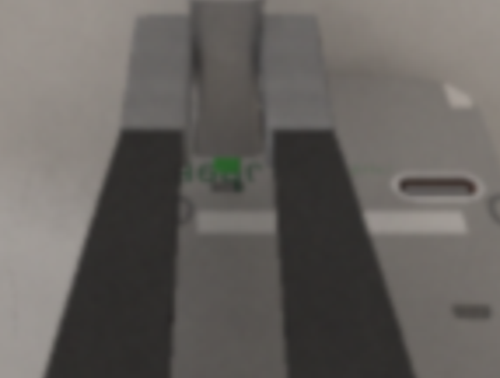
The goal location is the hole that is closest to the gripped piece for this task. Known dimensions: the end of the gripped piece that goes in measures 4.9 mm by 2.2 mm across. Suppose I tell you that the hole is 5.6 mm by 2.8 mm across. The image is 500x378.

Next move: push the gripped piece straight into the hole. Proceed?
Yes. It's lined up and straight, so guide it straight in.

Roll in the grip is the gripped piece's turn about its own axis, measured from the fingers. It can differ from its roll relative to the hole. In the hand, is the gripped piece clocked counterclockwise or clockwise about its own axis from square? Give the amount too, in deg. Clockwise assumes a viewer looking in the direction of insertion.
Can't tell exactly from this view: somewhere between 11° clockwise and 32° counterclockwise. A closer look or another angle would help.

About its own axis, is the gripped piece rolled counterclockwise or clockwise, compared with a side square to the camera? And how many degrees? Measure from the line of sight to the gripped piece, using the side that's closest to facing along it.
Unclear from this view: somewhere between 28° clockwise and 15° counterclockwise. I'd look again from closer, or from another side.
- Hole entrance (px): [227, 186]
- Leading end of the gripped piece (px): [227, 169]
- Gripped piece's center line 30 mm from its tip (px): [226, 16]
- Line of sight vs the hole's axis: 50°
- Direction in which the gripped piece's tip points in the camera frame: [0.02, 0.90, 0.44]
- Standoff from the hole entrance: 3.7 mm
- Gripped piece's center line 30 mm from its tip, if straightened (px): [226, 16]
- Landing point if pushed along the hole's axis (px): [227, 186]
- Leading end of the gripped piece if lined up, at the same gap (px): [227, 169]
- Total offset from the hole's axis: 0.0 mm
